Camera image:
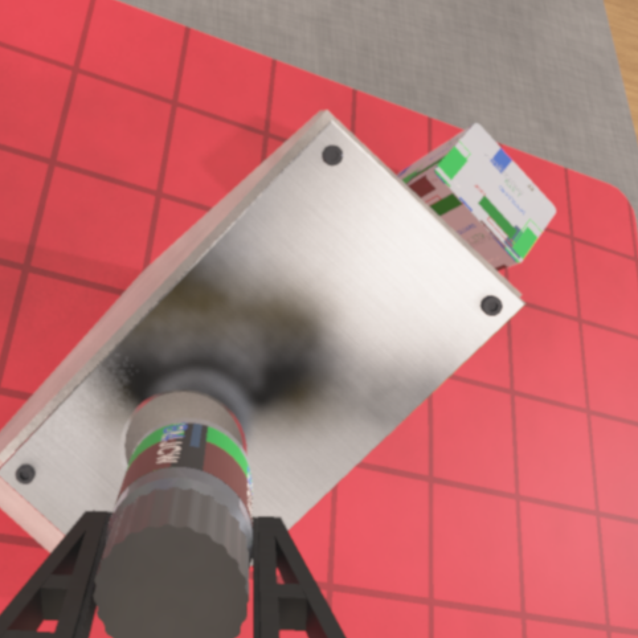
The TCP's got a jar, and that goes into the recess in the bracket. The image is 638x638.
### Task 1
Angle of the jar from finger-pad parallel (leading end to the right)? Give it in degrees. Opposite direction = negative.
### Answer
0

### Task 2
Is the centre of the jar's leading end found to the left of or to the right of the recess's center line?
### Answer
right

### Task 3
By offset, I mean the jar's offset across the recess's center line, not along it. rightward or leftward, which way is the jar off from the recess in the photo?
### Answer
rightward

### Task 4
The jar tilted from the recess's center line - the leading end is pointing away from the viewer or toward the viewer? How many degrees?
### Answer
toward, 1 degree

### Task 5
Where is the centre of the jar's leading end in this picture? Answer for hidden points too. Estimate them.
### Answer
[190, 472]

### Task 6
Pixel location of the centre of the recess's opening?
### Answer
[183, 450]

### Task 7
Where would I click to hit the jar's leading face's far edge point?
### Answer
[182, 520]

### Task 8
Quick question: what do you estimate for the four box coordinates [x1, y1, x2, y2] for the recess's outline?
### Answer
[124, 393, 242, 506]

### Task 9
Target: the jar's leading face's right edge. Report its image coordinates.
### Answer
[241, 482]

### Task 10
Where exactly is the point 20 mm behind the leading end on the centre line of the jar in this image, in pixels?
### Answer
[182, 522]

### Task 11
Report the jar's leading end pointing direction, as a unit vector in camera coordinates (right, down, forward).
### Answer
[0.07, -0.13, 0.99]

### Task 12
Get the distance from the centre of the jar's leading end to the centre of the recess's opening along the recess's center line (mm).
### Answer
11 mm

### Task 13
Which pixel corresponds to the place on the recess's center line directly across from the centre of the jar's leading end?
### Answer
[179, 473]

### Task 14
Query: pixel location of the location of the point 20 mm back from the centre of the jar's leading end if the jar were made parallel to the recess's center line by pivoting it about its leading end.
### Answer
[182, 521]
